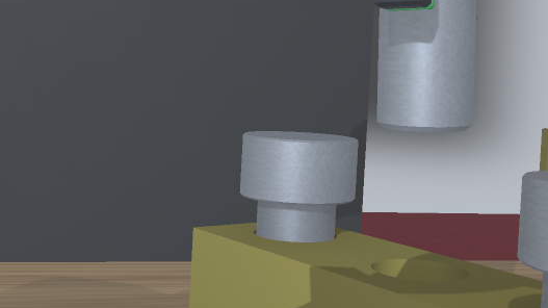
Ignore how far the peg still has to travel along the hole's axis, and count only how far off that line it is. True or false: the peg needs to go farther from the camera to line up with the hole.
True

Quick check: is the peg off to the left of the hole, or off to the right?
It's off to the left.

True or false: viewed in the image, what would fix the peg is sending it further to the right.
True

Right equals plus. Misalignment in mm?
-1 mm

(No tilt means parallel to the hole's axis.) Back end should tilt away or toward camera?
away

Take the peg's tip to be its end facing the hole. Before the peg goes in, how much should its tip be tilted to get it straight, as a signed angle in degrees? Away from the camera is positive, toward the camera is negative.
-3°

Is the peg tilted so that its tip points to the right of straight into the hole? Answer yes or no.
yes

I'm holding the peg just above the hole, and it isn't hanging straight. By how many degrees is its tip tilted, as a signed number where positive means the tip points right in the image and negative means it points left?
2°

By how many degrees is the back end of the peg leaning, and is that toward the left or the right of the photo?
2°, toward the left.
